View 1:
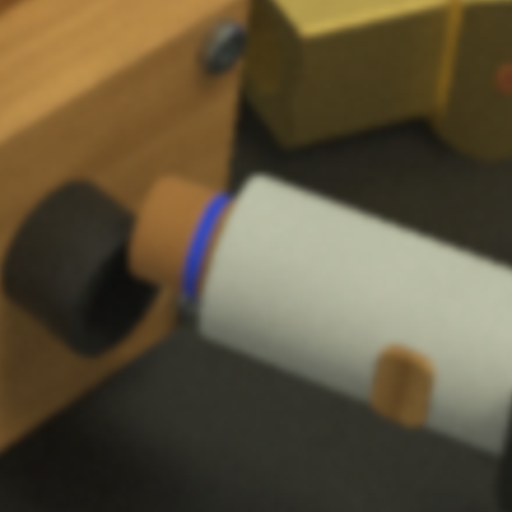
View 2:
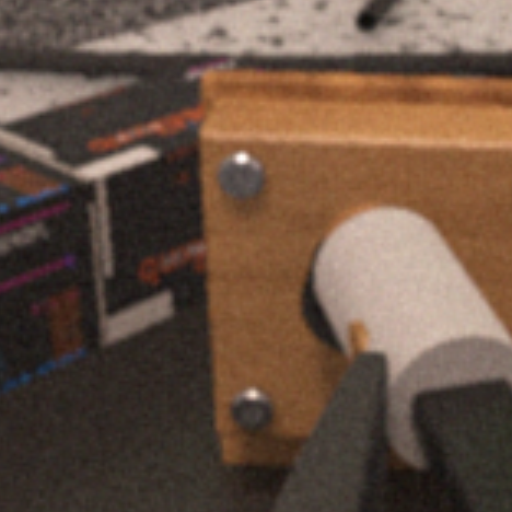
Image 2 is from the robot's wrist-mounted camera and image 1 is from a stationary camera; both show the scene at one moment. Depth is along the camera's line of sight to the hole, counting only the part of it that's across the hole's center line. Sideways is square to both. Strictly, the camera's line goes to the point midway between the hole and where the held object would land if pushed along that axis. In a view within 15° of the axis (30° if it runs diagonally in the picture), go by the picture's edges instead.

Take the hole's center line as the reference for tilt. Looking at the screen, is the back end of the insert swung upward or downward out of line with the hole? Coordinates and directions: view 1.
upward

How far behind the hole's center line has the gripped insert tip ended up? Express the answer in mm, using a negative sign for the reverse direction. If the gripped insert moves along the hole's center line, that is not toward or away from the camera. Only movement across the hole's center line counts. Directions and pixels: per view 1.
-8

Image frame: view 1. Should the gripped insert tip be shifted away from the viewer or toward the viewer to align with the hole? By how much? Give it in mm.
away, 8 mm

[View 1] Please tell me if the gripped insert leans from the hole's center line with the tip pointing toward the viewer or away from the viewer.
toward

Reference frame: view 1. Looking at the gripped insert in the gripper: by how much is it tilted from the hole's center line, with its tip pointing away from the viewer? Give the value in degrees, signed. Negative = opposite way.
-13
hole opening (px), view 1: [120, 294]
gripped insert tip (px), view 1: [149, 223]
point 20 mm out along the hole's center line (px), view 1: [271, 411]
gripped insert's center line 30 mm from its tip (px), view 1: [442, 337]
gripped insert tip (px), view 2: [362, 239]
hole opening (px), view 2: [357, 305]
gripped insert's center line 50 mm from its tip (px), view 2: [489, 453]
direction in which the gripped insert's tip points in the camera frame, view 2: [-0.34, -0.42, 0.84]
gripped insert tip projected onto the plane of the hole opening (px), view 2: [364, 233]
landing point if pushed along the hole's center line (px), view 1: [135, 213]
